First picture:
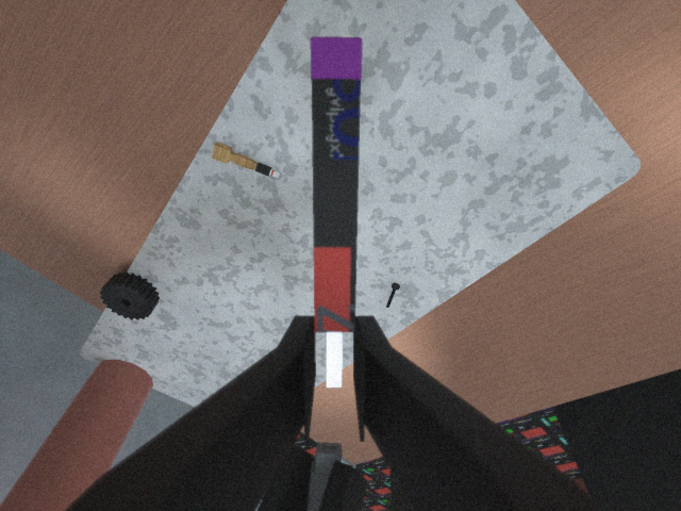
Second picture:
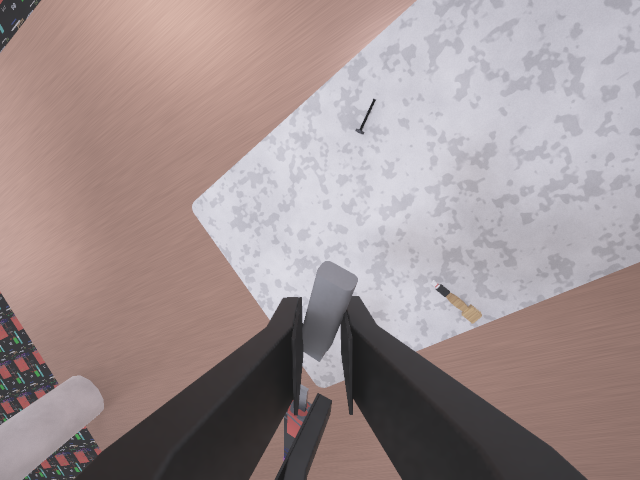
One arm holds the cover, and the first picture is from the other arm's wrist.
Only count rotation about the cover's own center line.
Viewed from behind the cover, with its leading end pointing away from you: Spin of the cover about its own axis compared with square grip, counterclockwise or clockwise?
clockwise
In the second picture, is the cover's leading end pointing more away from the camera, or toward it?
away
